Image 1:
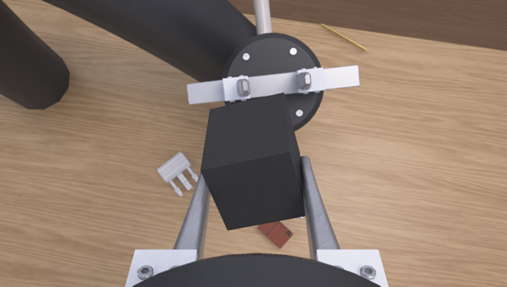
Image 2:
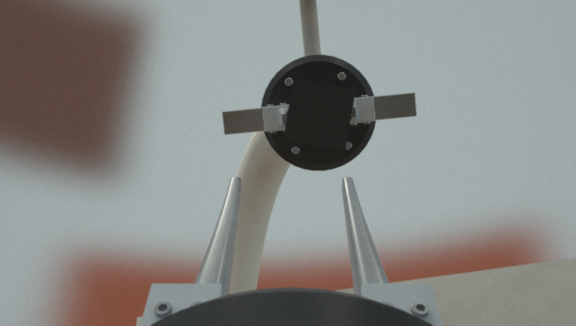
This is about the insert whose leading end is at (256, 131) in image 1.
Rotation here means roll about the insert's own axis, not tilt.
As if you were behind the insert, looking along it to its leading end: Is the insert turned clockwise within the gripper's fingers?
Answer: no
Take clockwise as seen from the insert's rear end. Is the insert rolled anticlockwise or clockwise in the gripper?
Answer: anticlockwise
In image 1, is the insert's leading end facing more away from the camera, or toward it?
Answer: away
